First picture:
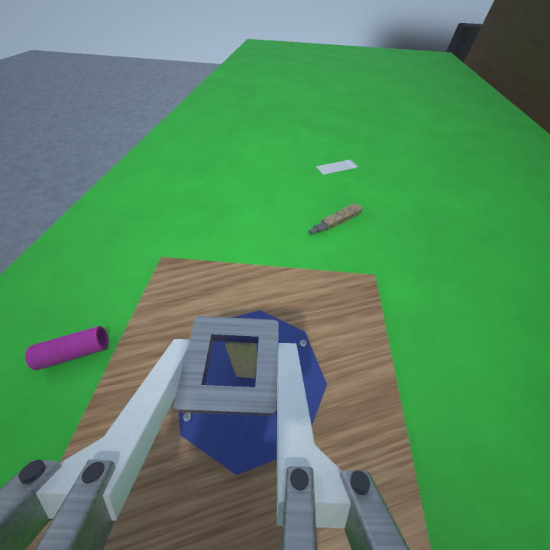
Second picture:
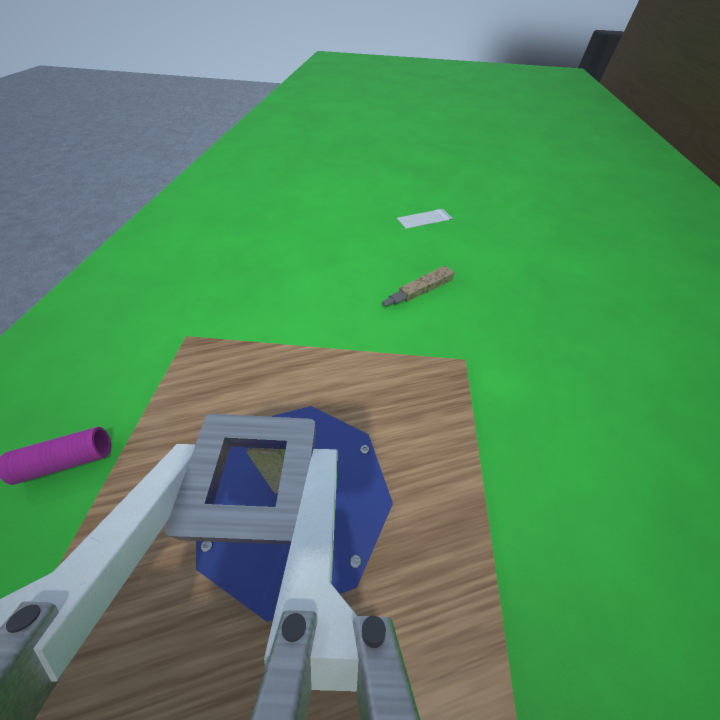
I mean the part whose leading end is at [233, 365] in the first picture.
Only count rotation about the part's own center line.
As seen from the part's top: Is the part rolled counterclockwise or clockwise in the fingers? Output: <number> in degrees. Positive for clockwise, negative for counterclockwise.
0

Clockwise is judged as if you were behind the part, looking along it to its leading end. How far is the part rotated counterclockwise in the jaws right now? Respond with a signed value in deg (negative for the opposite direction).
0
